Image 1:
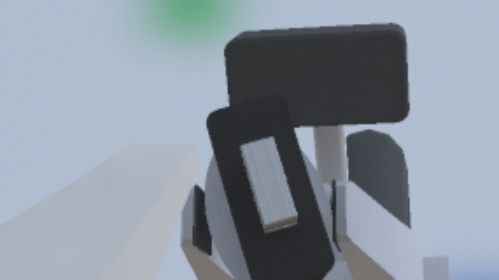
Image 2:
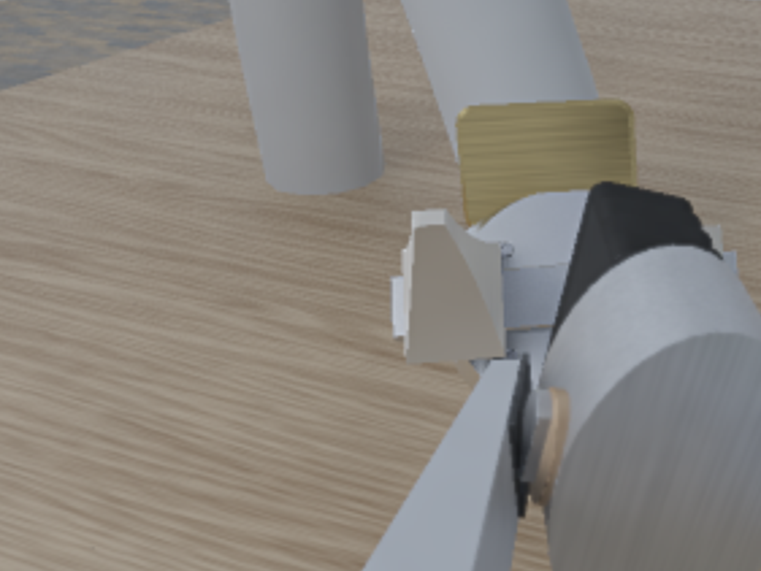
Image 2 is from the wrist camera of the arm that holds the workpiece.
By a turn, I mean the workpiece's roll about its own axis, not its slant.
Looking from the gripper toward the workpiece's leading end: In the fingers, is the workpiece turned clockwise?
Yes
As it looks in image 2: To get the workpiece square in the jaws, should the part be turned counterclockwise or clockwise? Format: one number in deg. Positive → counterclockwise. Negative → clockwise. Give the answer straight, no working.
16
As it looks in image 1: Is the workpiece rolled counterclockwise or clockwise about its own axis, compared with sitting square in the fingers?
Counterclockwise
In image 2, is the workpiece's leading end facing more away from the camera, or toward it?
Away
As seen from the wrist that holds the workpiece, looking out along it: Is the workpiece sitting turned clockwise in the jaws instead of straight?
Yes
